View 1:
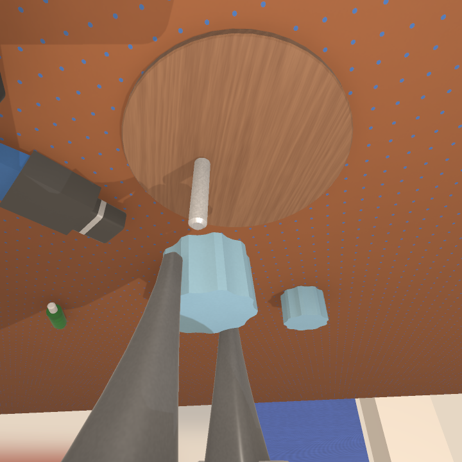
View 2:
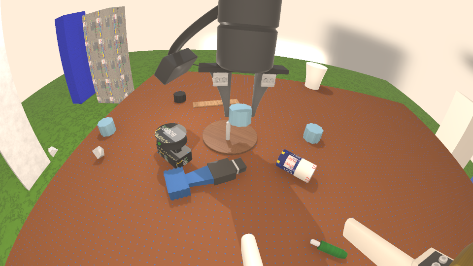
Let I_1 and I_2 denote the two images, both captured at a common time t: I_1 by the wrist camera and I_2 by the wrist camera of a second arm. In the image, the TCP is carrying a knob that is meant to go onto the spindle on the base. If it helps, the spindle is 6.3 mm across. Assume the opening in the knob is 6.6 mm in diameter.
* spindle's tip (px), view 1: [197, 226]
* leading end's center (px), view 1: [206, 259]
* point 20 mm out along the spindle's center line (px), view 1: [193, 279]
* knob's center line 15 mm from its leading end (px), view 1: [208, 295]
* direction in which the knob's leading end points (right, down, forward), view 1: [-0.10, -0.76, 0.64]
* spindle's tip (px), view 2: [228, 121]
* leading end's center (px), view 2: [239, 121]
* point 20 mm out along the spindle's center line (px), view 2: [229, 109]
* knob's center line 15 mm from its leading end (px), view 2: [240, 112]
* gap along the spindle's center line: 3.1 mm
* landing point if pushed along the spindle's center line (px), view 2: [239, 123]
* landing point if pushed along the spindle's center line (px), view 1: [206, 252]
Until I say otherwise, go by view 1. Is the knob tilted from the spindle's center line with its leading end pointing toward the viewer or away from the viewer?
away
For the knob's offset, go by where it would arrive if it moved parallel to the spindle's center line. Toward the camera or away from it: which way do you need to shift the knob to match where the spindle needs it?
Toward
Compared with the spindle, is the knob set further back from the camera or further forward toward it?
Further back
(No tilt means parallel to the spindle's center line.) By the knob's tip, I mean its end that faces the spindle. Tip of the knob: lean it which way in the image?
Right
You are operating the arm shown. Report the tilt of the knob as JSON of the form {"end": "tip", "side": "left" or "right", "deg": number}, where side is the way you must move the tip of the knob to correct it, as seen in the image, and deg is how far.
{"end": "tip", "side": "right", "deg": 5}
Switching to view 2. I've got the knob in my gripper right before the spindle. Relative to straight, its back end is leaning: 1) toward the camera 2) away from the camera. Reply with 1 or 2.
2
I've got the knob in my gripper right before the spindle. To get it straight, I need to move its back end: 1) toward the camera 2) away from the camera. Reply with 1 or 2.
1
